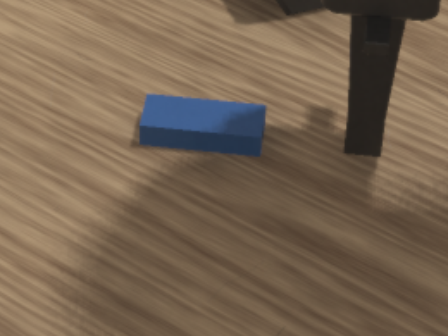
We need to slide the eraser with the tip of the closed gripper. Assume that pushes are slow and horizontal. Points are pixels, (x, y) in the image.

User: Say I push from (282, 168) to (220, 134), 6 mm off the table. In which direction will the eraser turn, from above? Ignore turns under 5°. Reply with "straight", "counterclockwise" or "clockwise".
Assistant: counterclockwise
